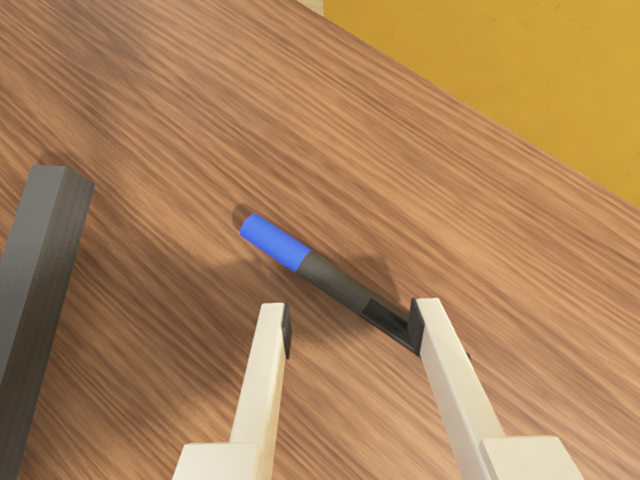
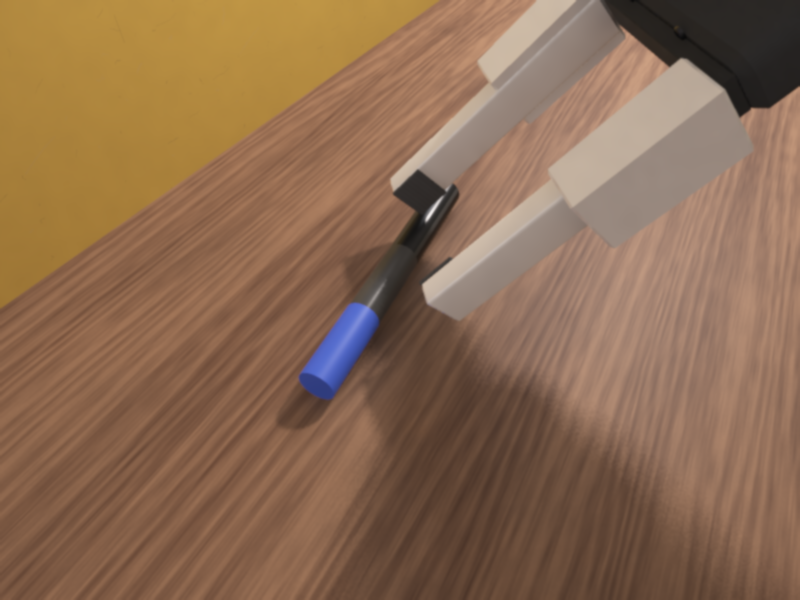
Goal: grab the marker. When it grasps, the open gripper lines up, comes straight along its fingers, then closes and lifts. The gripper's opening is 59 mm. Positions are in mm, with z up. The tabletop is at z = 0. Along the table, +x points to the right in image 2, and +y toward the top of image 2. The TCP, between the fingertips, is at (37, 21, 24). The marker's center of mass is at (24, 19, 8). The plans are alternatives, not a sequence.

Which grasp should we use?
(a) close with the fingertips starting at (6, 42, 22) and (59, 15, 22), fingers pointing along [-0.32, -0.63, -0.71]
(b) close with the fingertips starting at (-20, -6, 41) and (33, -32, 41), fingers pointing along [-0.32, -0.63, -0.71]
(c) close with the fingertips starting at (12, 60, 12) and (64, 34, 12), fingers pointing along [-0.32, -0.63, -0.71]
(c)

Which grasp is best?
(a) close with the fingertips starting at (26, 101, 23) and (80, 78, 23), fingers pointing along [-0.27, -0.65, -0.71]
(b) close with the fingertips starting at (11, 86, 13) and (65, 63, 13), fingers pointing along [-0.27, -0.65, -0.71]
(b)

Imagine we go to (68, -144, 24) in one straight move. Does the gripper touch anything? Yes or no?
Yes

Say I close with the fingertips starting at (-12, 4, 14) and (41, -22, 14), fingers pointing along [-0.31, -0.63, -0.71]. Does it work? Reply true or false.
true

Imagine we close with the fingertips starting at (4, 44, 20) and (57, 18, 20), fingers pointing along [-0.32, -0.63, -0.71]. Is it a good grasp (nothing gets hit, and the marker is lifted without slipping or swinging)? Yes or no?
No

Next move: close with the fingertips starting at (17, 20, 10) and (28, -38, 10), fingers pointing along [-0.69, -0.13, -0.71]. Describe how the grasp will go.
A finger hits the marker on the way in.
